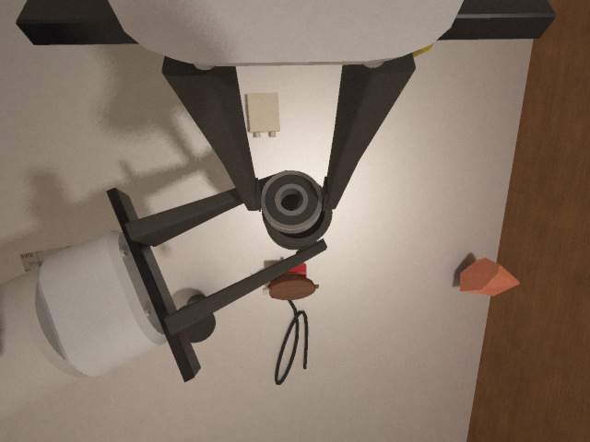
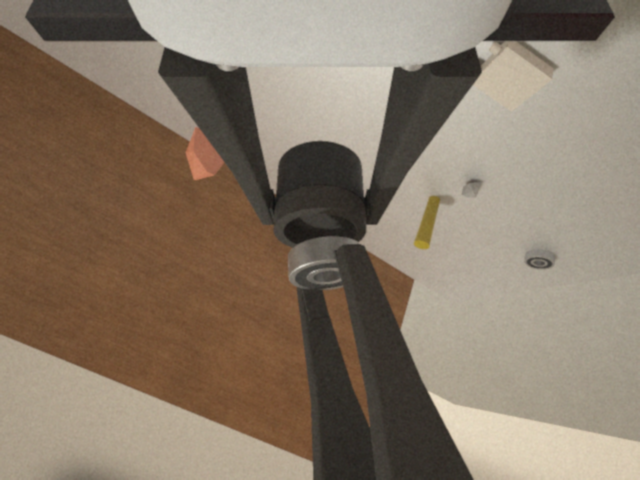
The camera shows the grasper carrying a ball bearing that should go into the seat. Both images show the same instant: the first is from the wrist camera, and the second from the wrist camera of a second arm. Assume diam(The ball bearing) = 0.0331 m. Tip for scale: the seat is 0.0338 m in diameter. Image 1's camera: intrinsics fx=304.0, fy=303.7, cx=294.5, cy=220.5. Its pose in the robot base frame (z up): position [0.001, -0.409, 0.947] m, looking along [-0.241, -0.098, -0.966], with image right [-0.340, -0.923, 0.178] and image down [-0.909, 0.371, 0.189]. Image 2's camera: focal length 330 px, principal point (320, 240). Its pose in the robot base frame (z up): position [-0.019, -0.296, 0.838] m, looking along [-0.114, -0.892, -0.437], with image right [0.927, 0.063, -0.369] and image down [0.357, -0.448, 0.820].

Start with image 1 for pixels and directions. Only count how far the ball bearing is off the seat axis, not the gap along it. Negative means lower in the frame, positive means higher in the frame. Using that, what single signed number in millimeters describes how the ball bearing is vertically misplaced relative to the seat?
+1.0 mm

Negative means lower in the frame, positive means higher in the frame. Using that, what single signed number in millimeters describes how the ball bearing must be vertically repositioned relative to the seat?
-1.0 mm

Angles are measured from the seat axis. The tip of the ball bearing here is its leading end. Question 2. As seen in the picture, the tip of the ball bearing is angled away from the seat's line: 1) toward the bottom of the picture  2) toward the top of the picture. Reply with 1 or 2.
1

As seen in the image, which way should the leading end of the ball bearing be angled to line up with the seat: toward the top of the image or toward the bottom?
top

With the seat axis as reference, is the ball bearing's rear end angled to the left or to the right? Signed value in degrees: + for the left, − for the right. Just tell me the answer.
4

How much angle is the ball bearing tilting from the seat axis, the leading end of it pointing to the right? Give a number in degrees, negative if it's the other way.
4
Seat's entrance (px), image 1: (297, 210)
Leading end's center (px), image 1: (292, 204)
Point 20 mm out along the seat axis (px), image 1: (299, 203)
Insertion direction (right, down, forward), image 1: [-0.04, 0.16, 0.99]
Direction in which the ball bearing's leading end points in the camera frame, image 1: [0.03, 0.23, 0.97]
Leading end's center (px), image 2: (325, 255)
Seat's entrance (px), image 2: (319, 232)
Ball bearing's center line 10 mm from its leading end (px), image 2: (327, 276)
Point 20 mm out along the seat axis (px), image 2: (319, 273)
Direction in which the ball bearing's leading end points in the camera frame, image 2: [-0.09, -0.88, 0.48]
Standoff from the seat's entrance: 12.5 mm
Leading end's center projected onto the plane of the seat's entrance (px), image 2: (325, 230)
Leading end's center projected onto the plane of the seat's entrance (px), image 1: (291, 209)

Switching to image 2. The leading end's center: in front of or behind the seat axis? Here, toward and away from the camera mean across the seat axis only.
In front

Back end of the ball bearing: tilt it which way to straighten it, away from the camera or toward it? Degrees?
Away from the camera, 2°

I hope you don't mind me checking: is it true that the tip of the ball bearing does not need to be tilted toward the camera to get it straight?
No
